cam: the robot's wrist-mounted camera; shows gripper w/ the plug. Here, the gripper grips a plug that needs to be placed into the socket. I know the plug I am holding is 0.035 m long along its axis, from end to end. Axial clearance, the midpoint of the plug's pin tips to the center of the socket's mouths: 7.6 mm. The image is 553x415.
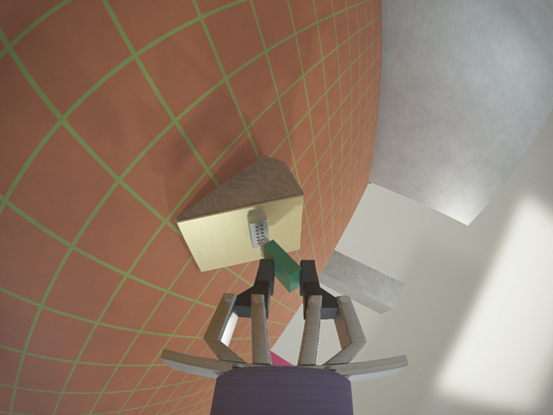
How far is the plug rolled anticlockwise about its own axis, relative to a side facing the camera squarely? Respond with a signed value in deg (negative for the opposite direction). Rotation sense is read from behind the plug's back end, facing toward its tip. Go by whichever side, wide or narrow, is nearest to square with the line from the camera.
-21.0
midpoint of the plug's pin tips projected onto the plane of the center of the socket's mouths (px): (260, 237)
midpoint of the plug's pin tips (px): (262, 245)
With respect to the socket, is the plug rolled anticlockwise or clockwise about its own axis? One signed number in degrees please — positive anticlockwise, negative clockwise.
0.0
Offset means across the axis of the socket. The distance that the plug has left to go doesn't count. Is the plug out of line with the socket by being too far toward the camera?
No
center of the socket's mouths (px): (260, 235)
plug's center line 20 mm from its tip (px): (280, 265)
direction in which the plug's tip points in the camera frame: [-0.59, -0.52, 0.62]
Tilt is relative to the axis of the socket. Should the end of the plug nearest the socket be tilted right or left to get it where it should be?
right
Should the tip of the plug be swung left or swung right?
It should be swung right.
